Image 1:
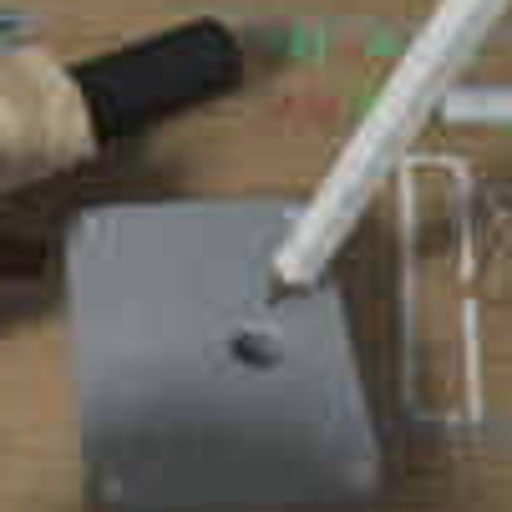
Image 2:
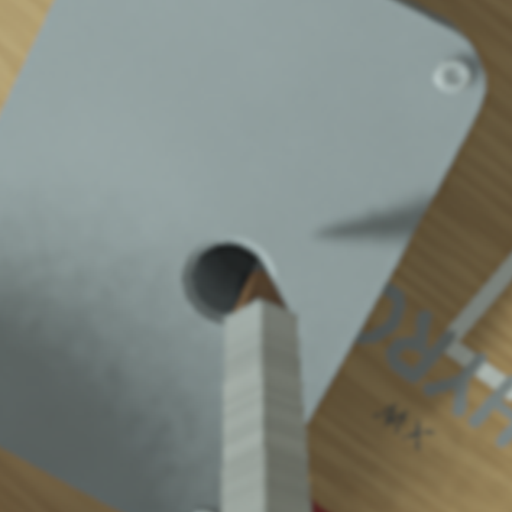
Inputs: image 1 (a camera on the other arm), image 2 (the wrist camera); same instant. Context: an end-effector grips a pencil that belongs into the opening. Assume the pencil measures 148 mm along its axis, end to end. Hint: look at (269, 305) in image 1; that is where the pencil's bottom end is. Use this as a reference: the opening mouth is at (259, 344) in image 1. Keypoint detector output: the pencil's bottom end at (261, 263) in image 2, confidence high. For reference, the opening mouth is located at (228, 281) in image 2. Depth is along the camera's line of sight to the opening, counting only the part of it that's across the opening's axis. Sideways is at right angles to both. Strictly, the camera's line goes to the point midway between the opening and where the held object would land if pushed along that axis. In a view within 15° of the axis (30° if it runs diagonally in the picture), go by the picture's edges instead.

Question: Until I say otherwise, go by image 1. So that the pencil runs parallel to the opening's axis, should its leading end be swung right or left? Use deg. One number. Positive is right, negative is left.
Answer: 16
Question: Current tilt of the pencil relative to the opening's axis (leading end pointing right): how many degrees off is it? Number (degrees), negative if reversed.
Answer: -16
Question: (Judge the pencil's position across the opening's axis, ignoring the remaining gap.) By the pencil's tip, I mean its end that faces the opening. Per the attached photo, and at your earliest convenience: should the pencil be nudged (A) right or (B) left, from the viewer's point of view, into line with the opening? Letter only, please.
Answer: B
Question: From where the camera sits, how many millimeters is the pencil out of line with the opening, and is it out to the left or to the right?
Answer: 1.3 mm, to the right
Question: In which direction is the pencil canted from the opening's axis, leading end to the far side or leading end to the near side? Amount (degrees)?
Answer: Far side, 9°
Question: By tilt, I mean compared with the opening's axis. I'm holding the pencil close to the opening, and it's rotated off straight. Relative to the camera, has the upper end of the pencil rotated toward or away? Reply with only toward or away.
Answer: toward
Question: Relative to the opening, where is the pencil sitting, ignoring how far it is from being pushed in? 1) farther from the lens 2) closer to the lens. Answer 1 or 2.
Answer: 1
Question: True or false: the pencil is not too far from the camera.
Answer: False
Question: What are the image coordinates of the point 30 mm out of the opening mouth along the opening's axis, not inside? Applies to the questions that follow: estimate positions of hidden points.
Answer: (270, 246)
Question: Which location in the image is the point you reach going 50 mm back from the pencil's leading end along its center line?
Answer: (358, 173)
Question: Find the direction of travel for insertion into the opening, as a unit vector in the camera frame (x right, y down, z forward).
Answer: [0.01, 0.69, 0.72]
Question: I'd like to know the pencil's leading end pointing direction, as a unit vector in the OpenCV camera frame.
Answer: [-0.24, 0.51, 0.82]
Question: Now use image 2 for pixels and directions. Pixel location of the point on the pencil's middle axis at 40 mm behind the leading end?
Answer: (266, 454)
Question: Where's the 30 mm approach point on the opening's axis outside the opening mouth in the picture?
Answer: (195, 349)
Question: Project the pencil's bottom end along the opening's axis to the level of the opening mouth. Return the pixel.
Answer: (265, 253)
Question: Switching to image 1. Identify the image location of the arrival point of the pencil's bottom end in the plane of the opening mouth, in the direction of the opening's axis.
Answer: (267, 322)
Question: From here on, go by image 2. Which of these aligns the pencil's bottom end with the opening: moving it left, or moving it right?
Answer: Left
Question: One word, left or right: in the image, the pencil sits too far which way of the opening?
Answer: right
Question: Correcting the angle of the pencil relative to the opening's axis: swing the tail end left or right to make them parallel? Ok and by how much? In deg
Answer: Left, 13°
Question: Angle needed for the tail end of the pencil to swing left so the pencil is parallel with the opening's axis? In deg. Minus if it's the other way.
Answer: 13
